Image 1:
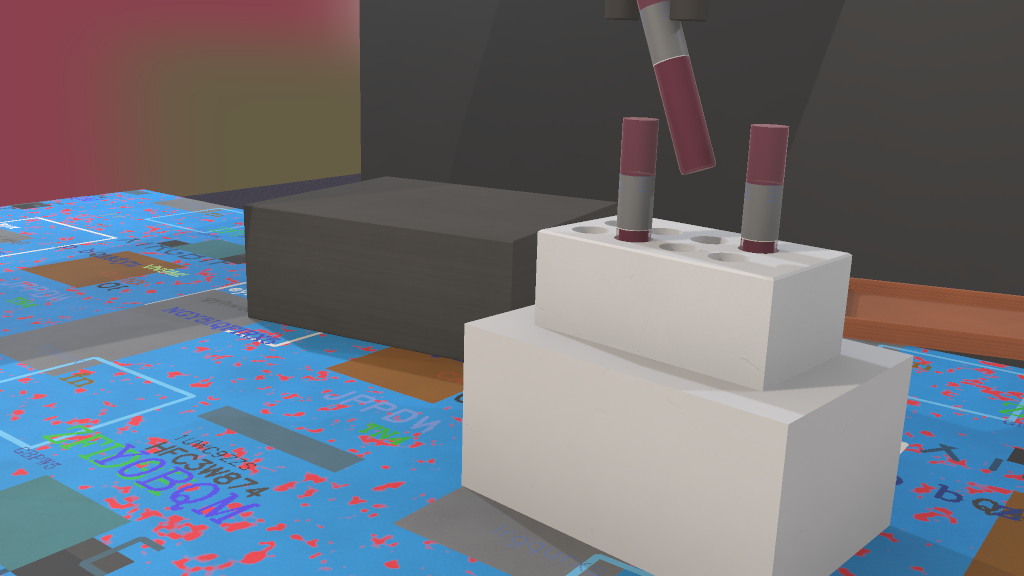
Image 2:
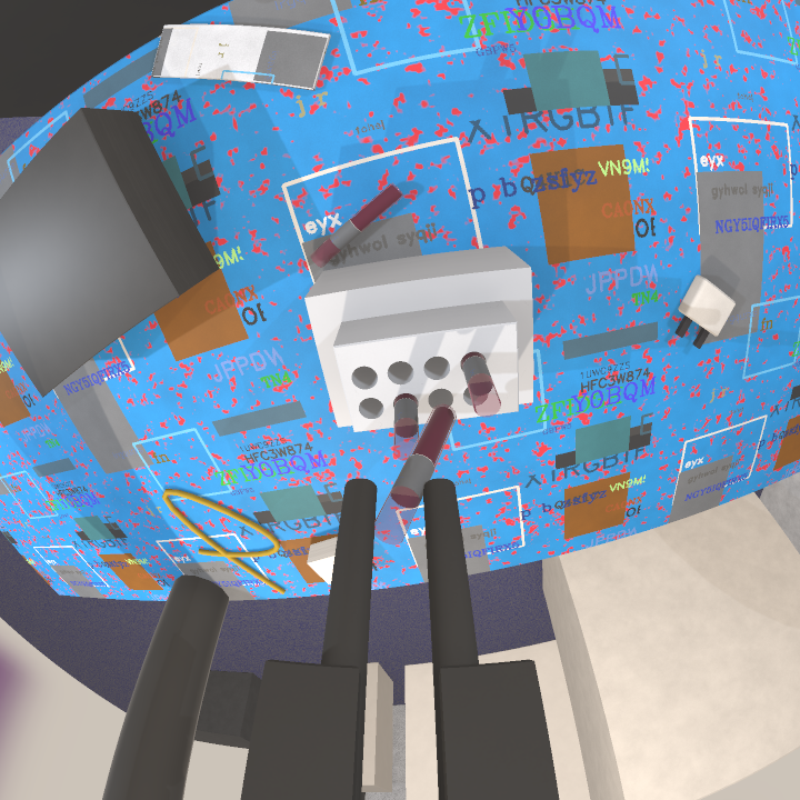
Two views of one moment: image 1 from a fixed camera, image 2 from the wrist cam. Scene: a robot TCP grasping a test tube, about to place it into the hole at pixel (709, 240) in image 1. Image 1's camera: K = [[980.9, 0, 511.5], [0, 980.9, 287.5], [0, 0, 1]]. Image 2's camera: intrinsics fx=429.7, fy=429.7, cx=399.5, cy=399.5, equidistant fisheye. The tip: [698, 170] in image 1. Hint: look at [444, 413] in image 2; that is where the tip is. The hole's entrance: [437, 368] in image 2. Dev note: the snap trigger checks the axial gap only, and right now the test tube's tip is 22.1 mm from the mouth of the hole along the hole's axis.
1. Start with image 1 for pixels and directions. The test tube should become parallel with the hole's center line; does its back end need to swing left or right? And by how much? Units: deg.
right, 18°
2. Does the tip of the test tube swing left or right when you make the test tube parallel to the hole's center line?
left
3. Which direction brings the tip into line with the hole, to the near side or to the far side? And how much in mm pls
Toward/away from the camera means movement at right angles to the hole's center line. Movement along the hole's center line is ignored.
far side, 9 mm
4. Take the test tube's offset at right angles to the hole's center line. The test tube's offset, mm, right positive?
-5 mm
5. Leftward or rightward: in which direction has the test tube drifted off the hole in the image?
Leftward
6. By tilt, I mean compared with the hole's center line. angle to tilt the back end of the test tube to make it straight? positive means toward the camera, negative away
+10°
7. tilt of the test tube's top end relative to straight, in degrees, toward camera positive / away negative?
-10°
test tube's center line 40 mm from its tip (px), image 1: [665, 36]
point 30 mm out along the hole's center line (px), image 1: [717, 141]
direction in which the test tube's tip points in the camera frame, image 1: [0.25, 0.97, 0.03]
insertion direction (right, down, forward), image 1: [-0.03, 0.97, 0.25]
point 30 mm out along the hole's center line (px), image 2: [442, 403]
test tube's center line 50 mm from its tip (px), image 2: [404, 499]
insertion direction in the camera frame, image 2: [0.00, -0.51, 0.86]
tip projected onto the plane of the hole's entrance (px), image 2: [440, 387]
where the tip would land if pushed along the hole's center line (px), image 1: [693, 244]
